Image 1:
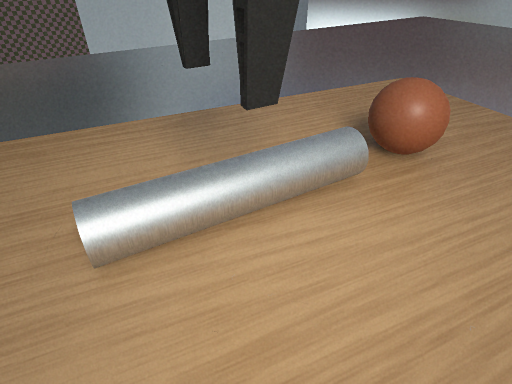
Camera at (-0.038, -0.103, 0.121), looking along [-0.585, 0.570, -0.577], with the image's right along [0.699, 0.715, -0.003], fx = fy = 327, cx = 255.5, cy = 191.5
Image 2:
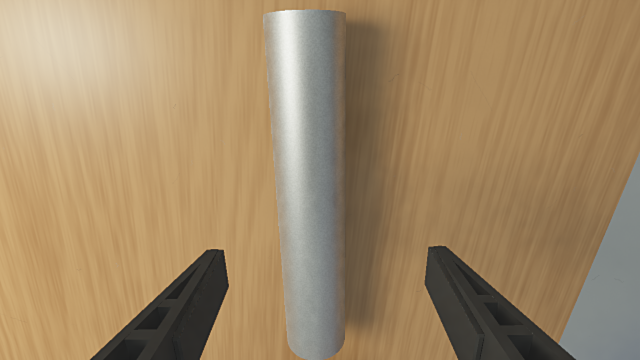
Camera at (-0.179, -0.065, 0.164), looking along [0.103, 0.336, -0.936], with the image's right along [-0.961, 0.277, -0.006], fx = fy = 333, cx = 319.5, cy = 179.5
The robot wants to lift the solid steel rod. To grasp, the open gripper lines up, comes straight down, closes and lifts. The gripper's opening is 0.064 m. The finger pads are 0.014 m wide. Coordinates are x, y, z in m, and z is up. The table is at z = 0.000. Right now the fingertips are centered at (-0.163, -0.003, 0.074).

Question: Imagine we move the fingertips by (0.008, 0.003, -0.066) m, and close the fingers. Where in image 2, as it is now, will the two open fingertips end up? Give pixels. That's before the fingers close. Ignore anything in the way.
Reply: (250, 199) and (374, 197)

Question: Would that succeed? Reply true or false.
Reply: true
